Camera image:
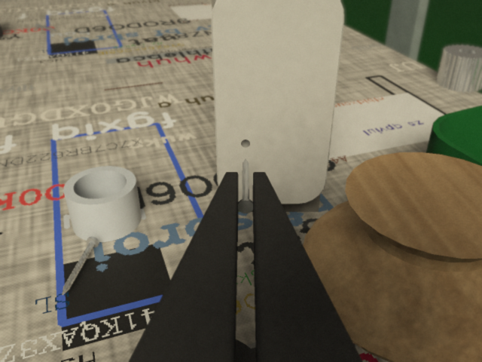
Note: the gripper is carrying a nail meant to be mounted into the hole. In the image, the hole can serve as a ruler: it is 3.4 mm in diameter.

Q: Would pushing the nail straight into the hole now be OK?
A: Yes. It's lined up and straight, so push it straight in.

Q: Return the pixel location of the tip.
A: (245, 158)

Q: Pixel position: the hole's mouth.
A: (245, 143)

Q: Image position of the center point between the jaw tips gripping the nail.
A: (245, 188)

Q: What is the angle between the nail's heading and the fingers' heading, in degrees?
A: 0 deg

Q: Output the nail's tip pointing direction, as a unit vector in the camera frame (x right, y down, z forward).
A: [0.00, -0.55, 0.84]

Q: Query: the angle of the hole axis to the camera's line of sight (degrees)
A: 28 deg

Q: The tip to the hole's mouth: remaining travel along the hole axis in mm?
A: 11 mm

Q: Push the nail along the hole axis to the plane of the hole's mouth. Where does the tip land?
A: (245, 144)

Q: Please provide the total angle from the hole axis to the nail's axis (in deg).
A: 0 deg

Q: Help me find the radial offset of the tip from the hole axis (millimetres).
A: 0 mm
